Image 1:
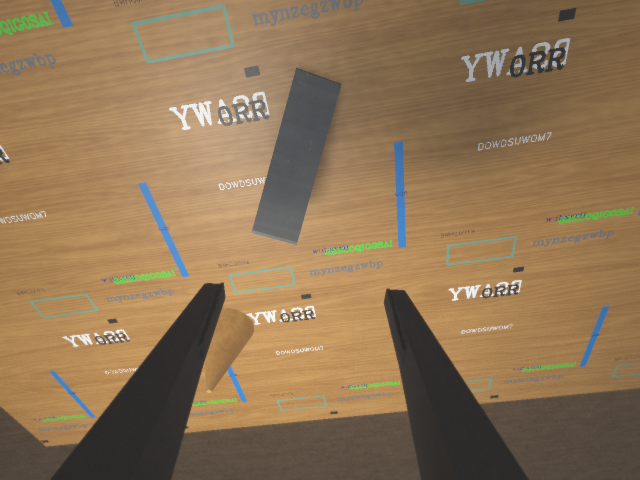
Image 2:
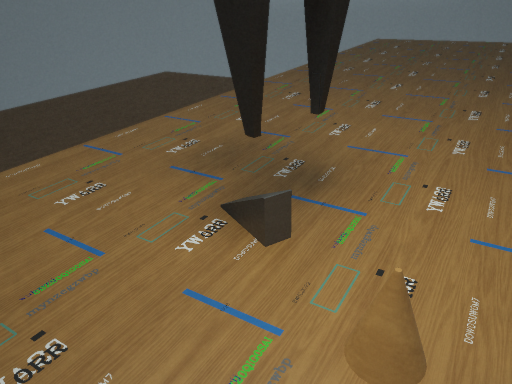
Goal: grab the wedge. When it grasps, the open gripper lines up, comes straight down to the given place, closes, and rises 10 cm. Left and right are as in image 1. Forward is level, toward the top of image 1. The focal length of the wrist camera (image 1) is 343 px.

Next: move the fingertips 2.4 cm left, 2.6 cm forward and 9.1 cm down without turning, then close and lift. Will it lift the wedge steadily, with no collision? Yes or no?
Yes

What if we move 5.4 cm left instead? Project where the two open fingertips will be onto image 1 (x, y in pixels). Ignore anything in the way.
[103, 290] and [266, 295]

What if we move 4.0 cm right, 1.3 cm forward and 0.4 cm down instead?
[313, 261] and [475, 267]

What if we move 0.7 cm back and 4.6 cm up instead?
[197, 393] and [405, 398]

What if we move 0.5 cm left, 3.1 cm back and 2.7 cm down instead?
[234, 300] and [361, 305]

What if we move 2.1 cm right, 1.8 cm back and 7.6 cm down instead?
[286, 234] and [394, 238]

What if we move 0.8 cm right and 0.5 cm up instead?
[241, 297] and [405, 303]

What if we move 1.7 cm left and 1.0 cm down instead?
[192, 276] and [344, 281]

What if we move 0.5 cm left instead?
[214, 289] and [374, 295]
